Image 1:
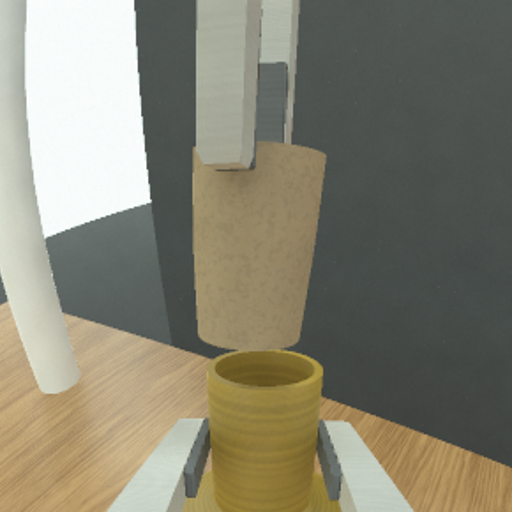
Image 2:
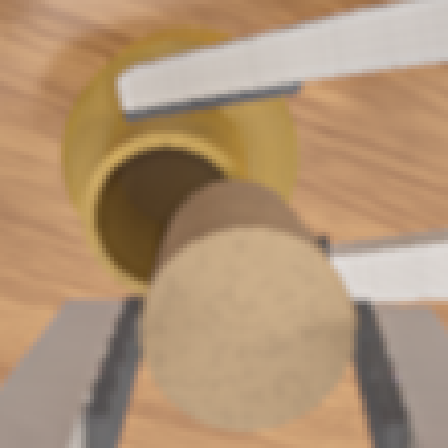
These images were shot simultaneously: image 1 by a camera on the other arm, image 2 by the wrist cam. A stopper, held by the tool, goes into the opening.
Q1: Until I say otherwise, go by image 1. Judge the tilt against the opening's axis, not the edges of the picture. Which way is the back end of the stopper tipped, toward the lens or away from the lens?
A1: Toward the lens
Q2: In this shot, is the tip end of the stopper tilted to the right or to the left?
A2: It's tilted to the left.
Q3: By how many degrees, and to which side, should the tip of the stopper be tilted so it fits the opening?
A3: 3° to the right
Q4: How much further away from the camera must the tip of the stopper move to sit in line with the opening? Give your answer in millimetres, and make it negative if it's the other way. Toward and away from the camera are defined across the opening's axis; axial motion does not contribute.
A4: 10.0
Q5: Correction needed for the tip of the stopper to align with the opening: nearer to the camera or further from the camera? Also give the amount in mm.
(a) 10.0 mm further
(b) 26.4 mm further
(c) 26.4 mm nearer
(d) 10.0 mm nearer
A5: a
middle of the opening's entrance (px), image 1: [264, 366]
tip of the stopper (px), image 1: [248, 333]
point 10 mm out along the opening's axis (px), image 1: [265, 324]
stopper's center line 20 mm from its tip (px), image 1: [254, 232]
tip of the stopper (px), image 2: [235, 247]
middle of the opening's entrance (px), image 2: [167, 218]
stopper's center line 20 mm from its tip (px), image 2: [242, 290]
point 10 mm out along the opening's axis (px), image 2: [163, 237]
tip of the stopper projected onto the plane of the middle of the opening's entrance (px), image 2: [235, 226]
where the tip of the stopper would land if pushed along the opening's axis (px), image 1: [248, 383]
